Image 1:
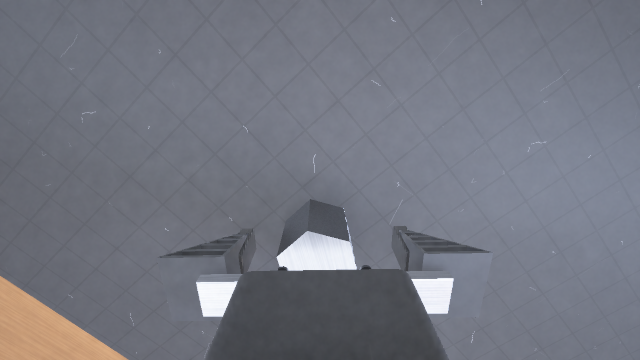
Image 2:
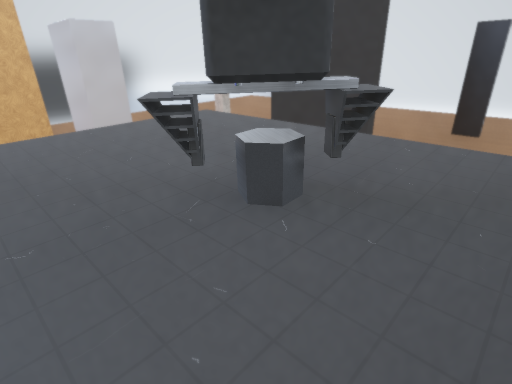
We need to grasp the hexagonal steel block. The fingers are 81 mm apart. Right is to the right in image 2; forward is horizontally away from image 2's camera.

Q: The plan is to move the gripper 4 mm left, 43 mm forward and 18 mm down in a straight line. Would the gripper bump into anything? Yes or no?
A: No
